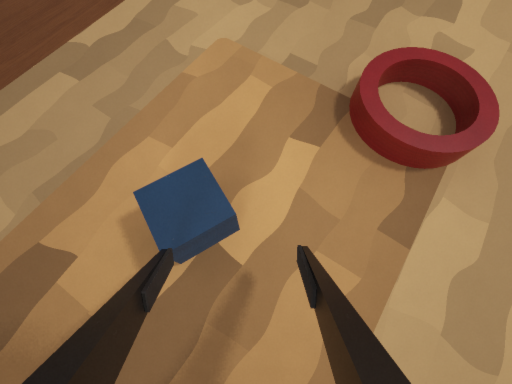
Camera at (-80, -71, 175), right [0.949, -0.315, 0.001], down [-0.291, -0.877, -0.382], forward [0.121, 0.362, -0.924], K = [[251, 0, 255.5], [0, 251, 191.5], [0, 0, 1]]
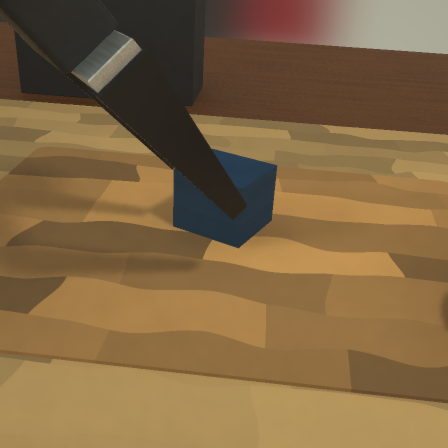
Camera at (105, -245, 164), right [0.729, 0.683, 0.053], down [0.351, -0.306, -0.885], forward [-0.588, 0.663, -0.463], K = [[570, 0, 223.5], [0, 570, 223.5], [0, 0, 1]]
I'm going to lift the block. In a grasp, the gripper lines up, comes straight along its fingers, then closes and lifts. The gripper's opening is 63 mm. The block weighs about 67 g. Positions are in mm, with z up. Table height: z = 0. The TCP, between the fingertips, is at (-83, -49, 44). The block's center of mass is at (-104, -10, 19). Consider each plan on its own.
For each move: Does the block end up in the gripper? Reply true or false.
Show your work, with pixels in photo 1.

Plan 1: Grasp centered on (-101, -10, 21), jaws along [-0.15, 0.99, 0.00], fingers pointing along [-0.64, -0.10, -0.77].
Open fingertips: (176, 171) and (213, 254)
Their height above the table: 21 mm
Way in: clear.
The fingers overlap it by 26 mm from their tips.
Width at the pads: 43 mm
Once gripped, the pads press on it head-on.
Weight: about 67 g
Center of mass: (191, 212)
The pads can hold that.
Answer: true

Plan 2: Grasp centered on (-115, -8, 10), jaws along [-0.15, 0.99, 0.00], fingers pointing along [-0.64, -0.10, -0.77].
Open fingertips: (161, 181) and (194, 261)
Their height above the table: 10 mm
Way in: clear.
The fingers overlap it by 40 mm from their tips.
Width at the pads: 43 mm
Once gripped, the pads press on it head-on.
Weight: about 67 g
Center of mass: (191, 212)
The pads can hold that.
Answer: true

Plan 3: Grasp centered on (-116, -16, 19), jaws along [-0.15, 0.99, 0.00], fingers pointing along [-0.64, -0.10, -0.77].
Open fingertips: (158, 185) and (193, 272)
Their height above the table: 19 mm
Way in: clear.
The fingers overlap it by 28 mm from their tips.
Width at the pads: 43 mm
Once gripped, the pads press on it head-on.
Weight: about 67 g
Center of mass: (191, 212)
The pads can hold that.
Answer: true

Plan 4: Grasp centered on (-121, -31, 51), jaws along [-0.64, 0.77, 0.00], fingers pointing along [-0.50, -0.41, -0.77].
Open fingertips: (104, 209) and (201, 277)
Their height above the table: 51 mm
Way in: clear.
Between the pads: nothing. They close 16 mm to the side of it.
Answer: false

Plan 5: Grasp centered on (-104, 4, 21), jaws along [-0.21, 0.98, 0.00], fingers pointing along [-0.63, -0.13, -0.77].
Open fingertips: (167, 156) and (206, 232)
Their height above the table: 21 mm
Way in: a finger hits the block at (233, 210).
Answer: false

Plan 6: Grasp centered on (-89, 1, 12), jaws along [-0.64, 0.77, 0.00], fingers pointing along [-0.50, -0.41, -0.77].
Open fingertips: (175, 173) and (248, 217)
Their height above the table: 12 mm
Way in: clear.
The fingers overlap it by 23 mm from their tips.
They meet a corner or a slope.
That's too steep for friction to hold.
Answer: false
